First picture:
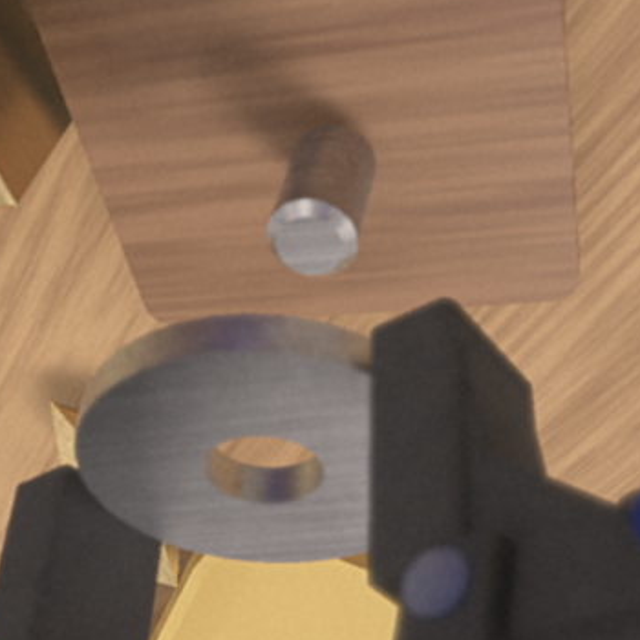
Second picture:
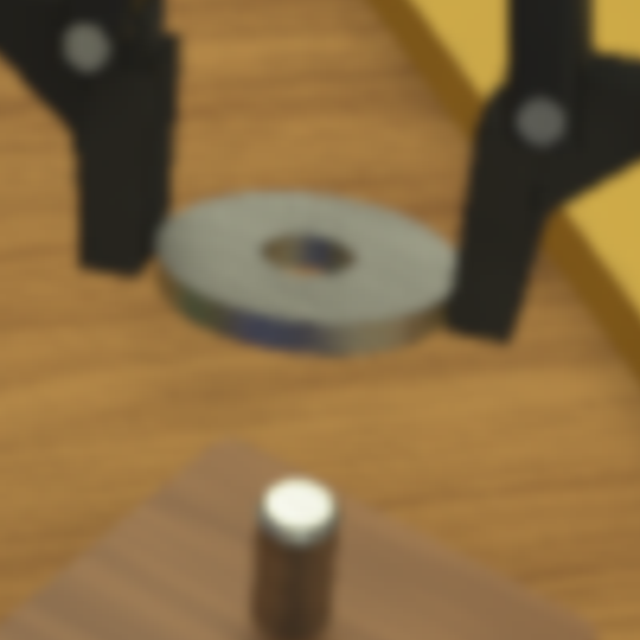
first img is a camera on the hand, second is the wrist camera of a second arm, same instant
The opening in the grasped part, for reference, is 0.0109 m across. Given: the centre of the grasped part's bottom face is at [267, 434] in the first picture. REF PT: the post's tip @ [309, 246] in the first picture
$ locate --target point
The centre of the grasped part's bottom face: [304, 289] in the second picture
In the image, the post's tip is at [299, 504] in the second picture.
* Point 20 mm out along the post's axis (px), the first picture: [275, 360]
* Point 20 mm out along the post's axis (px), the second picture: [309, 371]
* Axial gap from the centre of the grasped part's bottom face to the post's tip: 30.7 mm
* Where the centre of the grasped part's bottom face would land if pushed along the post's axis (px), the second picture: [289, 500]
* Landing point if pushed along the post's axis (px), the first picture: [321, 244]
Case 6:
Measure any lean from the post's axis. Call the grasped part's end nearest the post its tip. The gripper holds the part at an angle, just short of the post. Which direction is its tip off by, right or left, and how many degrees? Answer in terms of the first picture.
Left, 9.3 degrees
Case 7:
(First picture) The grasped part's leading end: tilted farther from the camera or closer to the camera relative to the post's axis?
Closer
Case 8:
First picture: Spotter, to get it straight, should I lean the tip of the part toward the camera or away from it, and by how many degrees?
Away from the camera, 8.1°
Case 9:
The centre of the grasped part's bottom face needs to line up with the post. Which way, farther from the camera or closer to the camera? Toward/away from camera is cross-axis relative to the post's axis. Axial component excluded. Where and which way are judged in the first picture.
Farther
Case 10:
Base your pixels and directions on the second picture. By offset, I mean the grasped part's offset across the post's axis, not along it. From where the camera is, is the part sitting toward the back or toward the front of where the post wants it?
back
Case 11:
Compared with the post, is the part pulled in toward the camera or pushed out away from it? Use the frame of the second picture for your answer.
Pushed out
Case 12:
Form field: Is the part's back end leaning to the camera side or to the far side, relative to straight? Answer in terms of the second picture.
The back end leans 12.2° to the far side.
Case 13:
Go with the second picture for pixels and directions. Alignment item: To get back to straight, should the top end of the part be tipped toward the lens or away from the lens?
The top end should be tipped 12.2° toward the lens.
